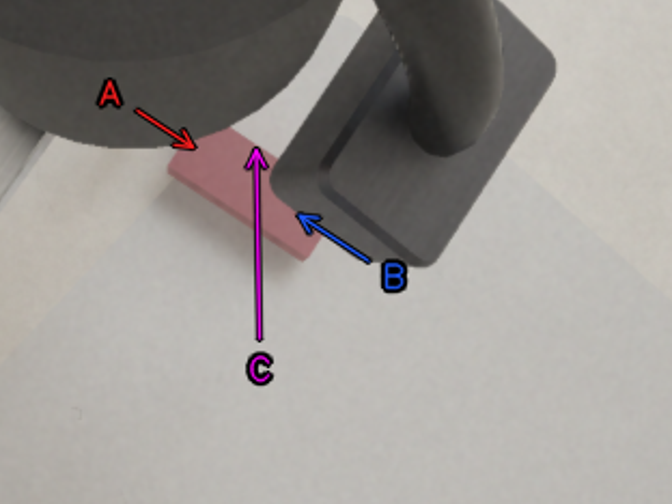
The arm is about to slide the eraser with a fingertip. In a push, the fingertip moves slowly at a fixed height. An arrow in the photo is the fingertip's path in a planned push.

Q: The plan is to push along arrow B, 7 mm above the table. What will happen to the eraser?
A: It slides along with almost no turn.
